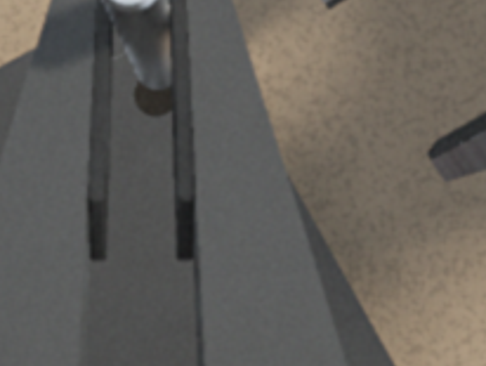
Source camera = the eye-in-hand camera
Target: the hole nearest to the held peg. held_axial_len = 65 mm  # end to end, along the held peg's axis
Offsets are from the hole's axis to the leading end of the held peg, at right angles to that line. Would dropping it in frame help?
No

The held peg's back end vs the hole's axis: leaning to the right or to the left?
left
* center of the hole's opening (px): [156, 94]
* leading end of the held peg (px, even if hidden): [157, 69]
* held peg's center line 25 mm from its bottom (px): [149, 43]
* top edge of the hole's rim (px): [155, 71]
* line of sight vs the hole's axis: 5°
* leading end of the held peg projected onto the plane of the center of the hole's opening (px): [154, 98]
